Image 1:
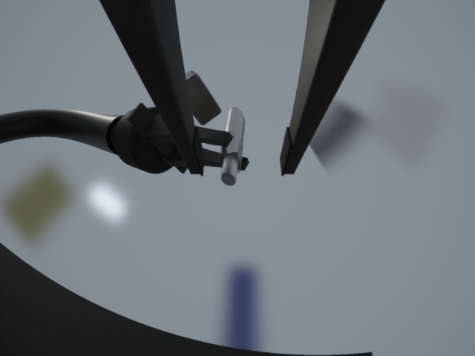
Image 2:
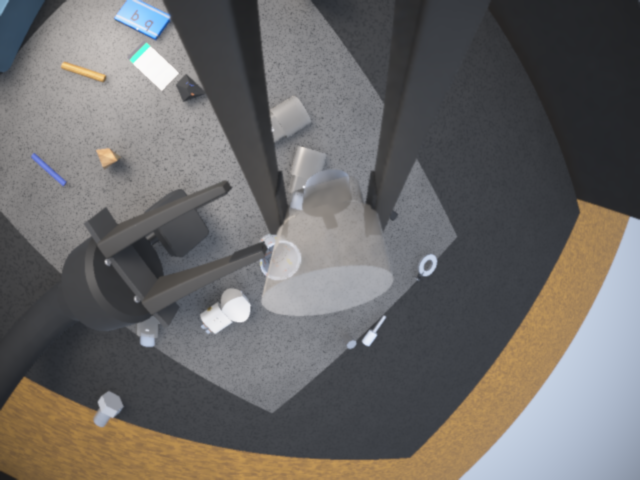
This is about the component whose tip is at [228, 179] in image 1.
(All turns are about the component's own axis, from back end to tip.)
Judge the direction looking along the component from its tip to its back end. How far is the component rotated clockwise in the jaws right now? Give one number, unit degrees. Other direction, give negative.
18
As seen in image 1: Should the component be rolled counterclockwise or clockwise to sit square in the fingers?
counterclockwise
